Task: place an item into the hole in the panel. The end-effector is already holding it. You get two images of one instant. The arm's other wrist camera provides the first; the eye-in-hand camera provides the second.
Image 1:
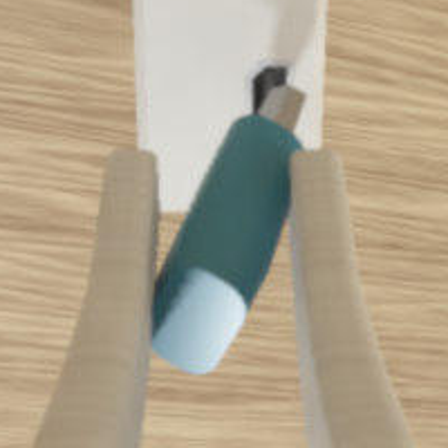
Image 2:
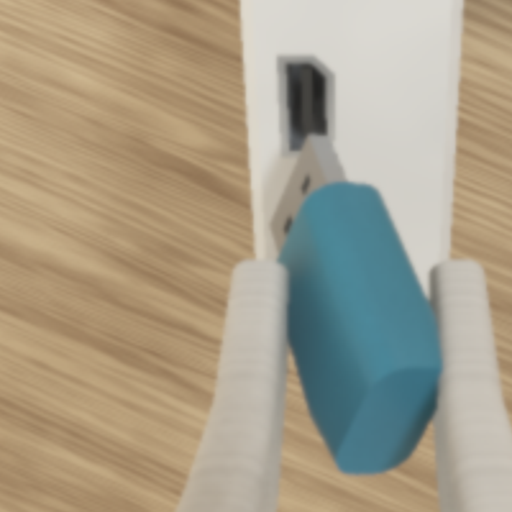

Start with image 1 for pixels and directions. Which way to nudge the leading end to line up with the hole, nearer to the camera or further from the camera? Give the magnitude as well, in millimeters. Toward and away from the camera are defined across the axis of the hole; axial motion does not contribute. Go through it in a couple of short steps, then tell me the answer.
Image 1: leading end at (272, 121), hole at (269, 108)
Image 2: leading end at (304, 180), hole at (307, 107)
Let g be the gap along the axis, d the offset away from image 1's camera, and s the offset to the right in image 1
s ≈ 0.3 mm
In image 1 it looks 1.7 mm out along the axis: 0.62 g + 0.78 d = 1.7
In image 2 it looks 8.5 mm out along the axis: 0.68 g - 0.73 d + 0.11 s = 8.5
Solving: g = 8.0 mm, d = -4.2 mm
=> 4.2 mm further
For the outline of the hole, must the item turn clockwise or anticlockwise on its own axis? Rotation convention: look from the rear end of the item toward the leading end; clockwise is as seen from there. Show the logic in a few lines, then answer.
Across its leading end, its midline runs from (257, 112) to (287, 129)
Matched to the hole, that would run from (256, 117) to (288, 124)
So it's rolled about 22° clockwise
=> Anticlockwise
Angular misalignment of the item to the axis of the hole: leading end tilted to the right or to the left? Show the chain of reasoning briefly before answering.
Leading end at (272, 121)
30 mm back along its center line: (199, 305)
If it were straight, that would be at (286, 315)
The difference has a component of 87.3 px to the left
At about 9.55 px/mm, that's 87.3 / 9.55 = 9.1 mm
Its rear end leans asin(9.1 / 30) = 18° that way, so its leading end points to the right
=> Right
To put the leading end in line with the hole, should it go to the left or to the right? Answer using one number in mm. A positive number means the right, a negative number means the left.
-0.3
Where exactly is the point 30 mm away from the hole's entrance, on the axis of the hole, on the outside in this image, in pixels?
(281, 282)
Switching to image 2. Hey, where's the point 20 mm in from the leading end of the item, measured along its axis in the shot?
(354, 317)
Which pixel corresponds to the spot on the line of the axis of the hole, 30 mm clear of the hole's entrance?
(294, 315)
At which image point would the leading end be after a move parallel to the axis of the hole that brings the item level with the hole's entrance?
(307, 132)
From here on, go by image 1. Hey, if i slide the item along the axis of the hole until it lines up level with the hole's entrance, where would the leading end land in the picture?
(269, 83)
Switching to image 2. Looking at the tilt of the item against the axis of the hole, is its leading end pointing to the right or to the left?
Left
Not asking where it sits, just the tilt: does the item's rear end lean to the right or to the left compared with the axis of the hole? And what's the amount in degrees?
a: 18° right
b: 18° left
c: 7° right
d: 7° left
a
